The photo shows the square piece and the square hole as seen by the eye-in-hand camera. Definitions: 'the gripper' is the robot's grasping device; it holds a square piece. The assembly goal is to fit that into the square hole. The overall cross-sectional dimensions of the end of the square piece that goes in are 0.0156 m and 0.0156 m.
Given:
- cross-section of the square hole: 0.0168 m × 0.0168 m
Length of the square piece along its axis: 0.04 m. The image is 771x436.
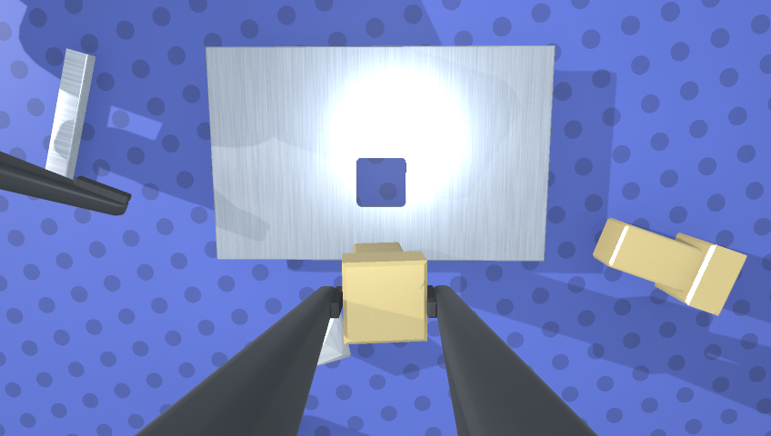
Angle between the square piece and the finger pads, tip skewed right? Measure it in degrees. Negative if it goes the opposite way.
-5
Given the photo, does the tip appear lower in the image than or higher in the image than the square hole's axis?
Lower
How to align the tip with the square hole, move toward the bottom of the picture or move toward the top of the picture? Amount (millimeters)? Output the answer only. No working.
27.2 mm up
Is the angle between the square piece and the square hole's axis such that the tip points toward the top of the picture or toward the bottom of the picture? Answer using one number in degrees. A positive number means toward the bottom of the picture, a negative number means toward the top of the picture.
0
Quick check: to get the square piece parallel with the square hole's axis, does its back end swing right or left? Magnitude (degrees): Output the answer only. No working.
5° left
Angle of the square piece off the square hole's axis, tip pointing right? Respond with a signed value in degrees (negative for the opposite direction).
-5
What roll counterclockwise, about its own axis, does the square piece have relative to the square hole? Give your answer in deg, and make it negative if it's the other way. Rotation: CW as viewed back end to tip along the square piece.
1
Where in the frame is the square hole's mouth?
(381, 182)
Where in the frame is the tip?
(376, 265)
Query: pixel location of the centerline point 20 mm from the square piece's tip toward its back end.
(380, 281)
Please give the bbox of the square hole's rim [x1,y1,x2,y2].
[356, 157, 406, 207]
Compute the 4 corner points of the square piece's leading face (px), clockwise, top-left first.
(355, 245), (397, 244), (397, 284), (356, 285)
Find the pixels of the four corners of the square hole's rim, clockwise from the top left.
(356, 157), (406, 157), (405, 207), (356, 207)
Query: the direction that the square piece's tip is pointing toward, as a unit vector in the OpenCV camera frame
[-0.07, -0.16, 0.99]
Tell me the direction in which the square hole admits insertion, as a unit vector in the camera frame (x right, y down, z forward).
[0.02, -0.16, 0.99]
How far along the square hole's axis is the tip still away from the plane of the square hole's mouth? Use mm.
Unclear when looking along the axis: roughly 0 to 17 mm. A look from the side would settle it.
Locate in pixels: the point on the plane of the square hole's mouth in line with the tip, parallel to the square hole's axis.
(377, 260)
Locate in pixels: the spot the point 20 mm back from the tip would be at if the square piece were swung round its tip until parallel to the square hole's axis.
(374, 281)
